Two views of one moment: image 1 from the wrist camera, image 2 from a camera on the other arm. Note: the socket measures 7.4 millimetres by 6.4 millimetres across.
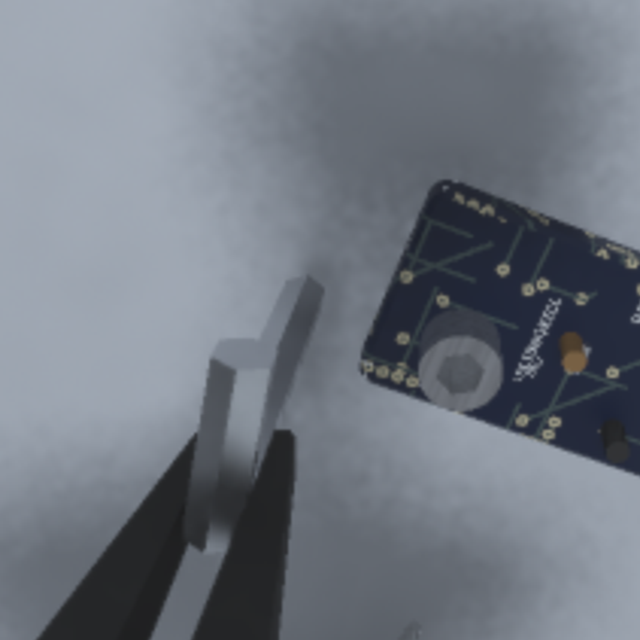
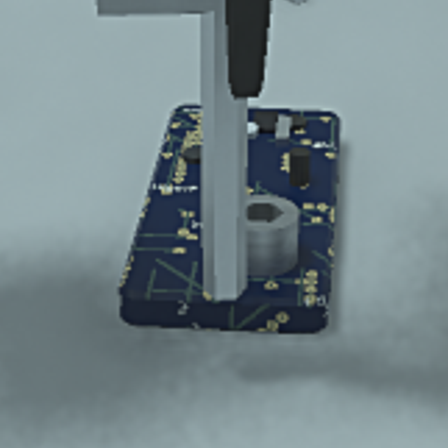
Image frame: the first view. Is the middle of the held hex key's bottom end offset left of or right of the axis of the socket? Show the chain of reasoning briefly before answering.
Tip at (304, 294), socket at (460, 374)
Gap along the axis ≈ 0.3 mm
Pushed straight in, it lands at (304, 293)
Its miss has a component of 165.2 px left
Scale that way ≈ 6.83 px/mm
Offset = 165.2 / 6.83 = 24.2 mm
Answer: left
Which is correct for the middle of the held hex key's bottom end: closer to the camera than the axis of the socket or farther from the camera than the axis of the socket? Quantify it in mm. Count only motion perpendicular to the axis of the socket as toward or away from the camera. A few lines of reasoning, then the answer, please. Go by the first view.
The first view: tip at (304, 294), socket at (460, 374)
The second view: tip at (224, 290), socket at (261, 212)
Let g be the gap along the axis, d the offset away from the first view's camera, and s the offset to the right in the first view
s ≈ -24.2 mm
In the first view it looks -11.6 mm out along the axis: 0.5 g + 0.86 d + 0.13 s = -11.6
In the second view it looks -12.1 mm out along the axis: 0.88 g + 0.09 d + 0.47 s = -12.1
Solving: g = 0.2 mm, d = -9.9 mm
Answer: closer, 9.9 mm
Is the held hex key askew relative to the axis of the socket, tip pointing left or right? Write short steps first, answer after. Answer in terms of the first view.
Tip at (304, 294)
50 mm back along its center line: (217, 507)
If it were straight, that would be at (238, 513)
The difference has a component of 22.3 px left
At about 10.08 px/mm, that's 22.3 / 10.08 = 2.2 mm
Its rear end leans asin(2.2 / 50) = 3° that way, so its tip points right
Answer: right
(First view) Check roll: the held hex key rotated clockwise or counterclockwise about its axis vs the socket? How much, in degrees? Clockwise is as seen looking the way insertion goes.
counterclockwise, 10°
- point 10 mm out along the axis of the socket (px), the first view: (460, 410)
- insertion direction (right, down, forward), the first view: [-0.04, -0.32, 0.95]
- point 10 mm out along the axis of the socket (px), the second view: (262, 159)
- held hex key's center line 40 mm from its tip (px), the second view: (224, 54)
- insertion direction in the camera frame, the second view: [-0.03, 0.89, 0.46]
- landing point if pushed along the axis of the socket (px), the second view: (224, 291)
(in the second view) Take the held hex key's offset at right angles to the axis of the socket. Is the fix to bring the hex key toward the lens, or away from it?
Away from the lens, 25.6 mm.
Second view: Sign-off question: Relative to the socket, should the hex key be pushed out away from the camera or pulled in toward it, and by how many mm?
Out away from the camera, 25.6 mm
